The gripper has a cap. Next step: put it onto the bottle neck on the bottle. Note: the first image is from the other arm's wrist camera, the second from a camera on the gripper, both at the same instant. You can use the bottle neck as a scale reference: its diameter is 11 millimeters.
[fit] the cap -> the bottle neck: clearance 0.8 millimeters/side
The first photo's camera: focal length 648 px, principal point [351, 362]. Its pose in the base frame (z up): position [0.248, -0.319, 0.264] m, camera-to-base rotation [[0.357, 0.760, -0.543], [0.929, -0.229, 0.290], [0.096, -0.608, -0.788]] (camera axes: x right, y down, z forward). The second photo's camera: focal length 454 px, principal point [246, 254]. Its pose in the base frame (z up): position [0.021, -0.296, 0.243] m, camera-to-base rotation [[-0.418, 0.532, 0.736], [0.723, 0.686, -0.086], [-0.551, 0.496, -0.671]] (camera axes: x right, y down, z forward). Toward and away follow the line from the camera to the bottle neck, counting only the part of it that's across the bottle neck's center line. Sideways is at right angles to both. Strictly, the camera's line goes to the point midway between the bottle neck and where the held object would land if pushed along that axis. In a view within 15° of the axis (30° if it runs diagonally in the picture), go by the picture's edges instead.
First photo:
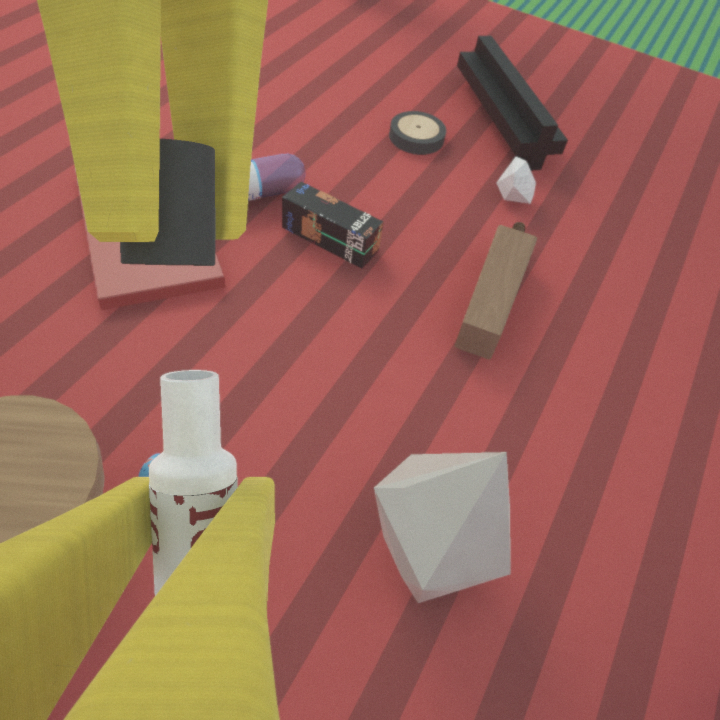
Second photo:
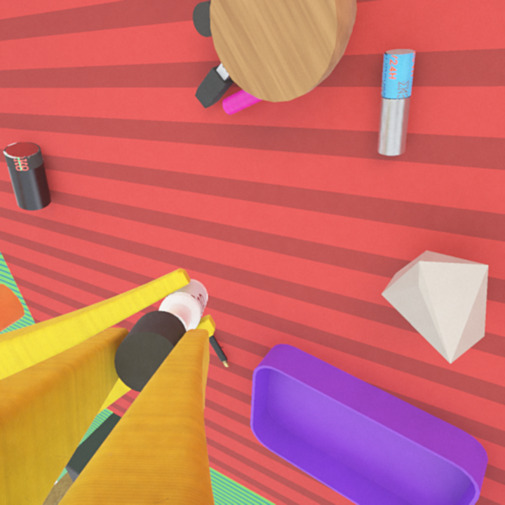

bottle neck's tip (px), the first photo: [189, 375]
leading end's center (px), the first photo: [169, 264]
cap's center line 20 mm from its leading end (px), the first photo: [166, 156]
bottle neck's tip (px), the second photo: [171, 328]
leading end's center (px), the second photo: [160, 336]
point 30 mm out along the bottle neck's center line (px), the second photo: [154, 359]
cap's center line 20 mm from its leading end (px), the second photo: [148, 360]
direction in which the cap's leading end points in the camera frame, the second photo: [-0.02, -0.15, 0.99]
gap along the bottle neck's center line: 21.2 mm
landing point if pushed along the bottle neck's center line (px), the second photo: [171, 317]
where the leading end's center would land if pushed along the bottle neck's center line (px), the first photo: [173, 373]

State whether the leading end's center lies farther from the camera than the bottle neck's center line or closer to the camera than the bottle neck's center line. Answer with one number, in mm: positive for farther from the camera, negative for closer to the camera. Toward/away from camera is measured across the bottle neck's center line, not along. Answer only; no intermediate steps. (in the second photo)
-3.7

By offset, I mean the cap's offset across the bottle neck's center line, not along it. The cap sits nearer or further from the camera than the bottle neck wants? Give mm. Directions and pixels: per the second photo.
Nearer, 3.7 mm.

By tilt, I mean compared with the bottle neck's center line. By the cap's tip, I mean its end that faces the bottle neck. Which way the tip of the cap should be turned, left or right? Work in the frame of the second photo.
It should be turned to the right.
